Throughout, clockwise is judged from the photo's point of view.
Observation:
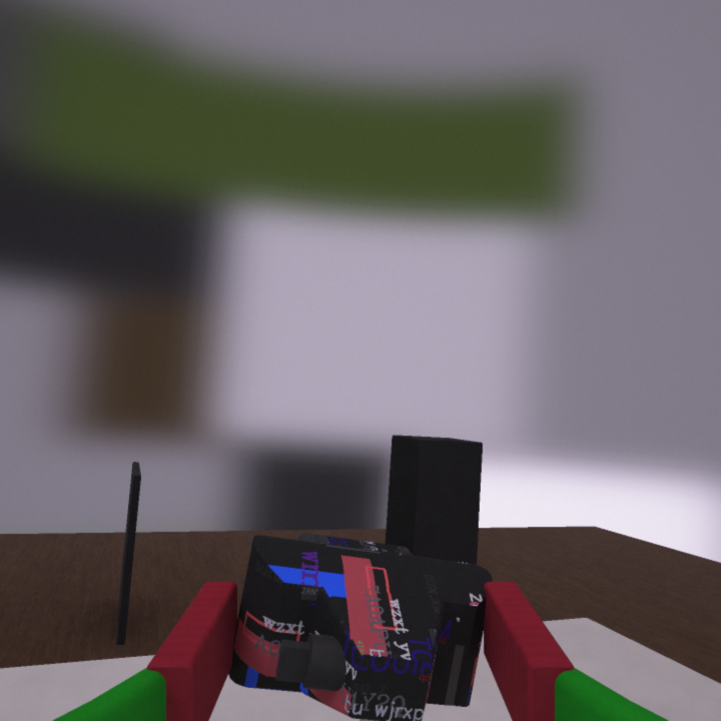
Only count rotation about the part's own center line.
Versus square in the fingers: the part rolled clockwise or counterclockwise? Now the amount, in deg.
clockwise, 11 degrees
